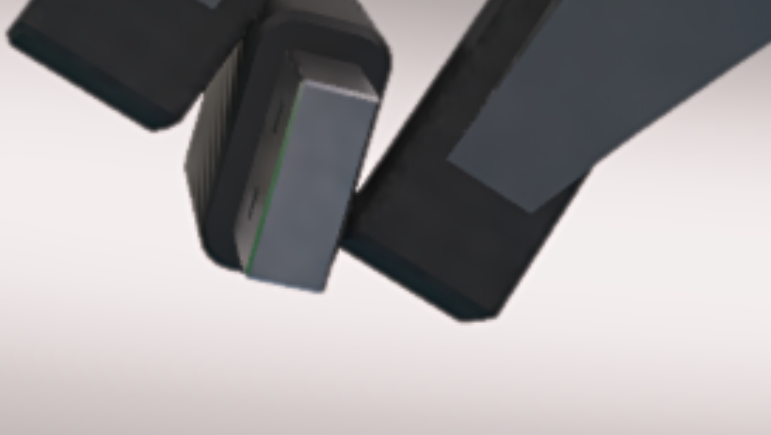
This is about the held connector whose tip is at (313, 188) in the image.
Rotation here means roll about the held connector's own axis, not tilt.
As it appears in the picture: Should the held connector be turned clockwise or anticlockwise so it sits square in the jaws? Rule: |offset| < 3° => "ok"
clockwise

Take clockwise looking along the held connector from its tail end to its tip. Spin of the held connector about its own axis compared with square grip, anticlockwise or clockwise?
clockwise
